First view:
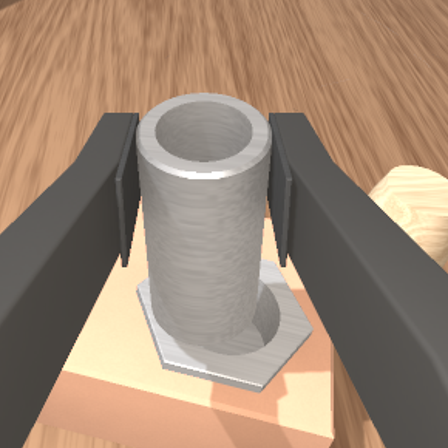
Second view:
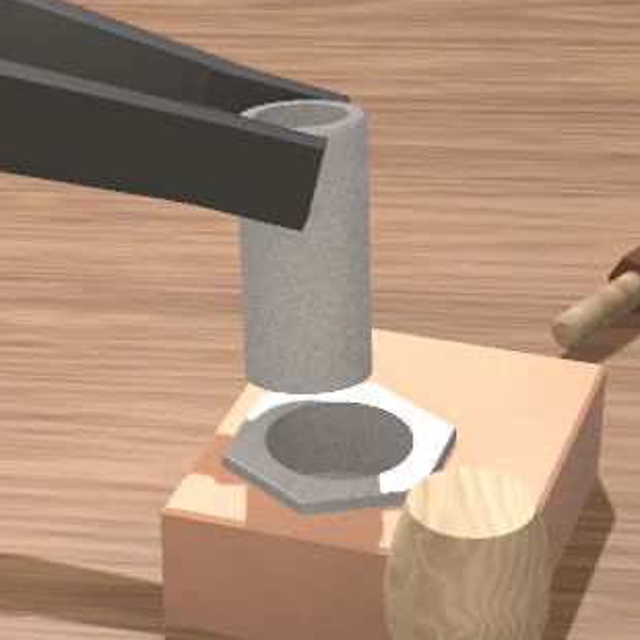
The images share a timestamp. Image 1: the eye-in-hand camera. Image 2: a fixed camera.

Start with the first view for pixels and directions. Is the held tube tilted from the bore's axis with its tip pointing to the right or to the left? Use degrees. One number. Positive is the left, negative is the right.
-9
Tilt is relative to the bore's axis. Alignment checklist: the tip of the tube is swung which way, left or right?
right
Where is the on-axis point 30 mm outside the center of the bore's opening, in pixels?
(244, 241)
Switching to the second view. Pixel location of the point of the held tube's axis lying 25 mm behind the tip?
(305, 275)
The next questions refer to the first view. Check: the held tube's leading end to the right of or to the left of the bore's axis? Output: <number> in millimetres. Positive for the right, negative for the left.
-7
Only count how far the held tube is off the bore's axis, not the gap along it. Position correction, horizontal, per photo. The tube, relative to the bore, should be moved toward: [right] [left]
Right
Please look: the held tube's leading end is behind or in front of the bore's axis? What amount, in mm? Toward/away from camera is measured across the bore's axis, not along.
11 mm in front
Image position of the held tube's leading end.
(203, 299)
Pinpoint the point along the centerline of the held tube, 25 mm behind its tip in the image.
(203, 244)
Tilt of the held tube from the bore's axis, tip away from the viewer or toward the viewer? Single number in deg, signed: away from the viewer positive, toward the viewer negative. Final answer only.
6
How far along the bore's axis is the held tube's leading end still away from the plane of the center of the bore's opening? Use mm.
13 mm
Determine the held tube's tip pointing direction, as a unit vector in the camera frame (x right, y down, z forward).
[0.00, 0.76, 0.66]
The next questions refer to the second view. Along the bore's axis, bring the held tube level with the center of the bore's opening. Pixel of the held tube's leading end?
(308, 417)
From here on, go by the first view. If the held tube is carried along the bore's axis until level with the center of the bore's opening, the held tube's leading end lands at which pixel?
(196, 326)
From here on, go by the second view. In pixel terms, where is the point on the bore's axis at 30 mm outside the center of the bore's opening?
(341, 333)
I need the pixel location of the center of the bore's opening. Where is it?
(339, 439)
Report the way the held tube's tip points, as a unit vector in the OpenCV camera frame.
[0.06, 0.91, 0.42]
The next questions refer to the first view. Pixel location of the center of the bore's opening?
(225, 306)
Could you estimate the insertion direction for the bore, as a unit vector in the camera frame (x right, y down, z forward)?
[-0.17, 0.78, 0.60]
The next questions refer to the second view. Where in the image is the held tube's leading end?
(308, 372)
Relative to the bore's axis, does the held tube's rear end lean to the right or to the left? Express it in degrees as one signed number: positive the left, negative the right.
2
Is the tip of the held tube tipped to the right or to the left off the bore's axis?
Right
